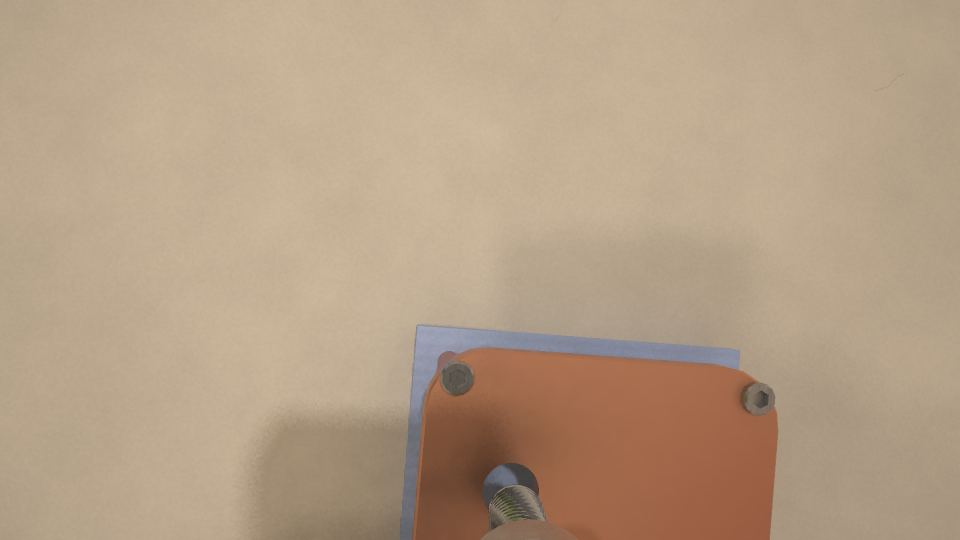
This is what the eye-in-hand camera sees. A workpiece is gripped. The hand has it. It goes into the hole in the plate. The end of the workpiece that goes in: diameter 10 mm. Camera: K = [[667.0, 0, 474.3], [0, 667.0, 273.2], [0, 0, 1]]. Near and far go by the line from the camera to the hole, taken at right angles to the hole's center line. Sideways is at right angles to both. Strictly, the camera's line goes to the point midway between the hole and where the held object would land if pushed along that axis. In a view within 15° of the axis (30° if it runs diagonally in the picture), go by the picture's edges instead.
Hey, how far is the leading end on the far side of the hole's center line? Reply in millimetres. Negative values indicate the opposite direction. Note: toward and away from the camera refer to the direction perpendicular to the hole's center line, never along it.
2
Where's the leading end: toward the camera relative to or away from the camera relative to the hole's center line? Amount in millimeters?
away, 2 mm
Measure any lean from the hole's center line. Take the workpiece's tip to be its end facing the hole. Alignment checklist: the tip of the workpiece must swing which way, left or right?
left
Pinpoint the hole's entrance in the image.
(510, 491)
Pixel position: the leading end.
(515, 510)
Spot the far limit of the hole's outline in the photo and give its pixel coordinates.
(523, 516)
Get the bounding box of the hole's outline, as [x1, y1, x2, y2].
[482, 462, 538, 520]
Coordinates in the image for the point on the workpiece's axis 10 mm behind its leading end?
(519, 532)
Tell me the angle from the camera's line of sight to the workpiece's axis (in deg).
20°
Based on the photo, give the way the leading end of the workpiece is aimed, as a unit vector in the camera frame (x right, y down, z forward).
[0.00, 0.00, 1.00]
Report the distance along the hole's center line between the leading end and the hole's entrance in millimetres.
5 mm
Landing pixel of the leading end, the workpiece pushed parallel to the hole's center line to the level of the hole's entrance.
(511, 501)
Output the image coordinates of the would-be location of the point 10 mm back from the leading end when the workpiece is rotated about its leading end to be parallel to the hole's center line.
(525, 531)
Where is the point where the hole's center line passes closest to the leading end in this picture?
(515, 500)
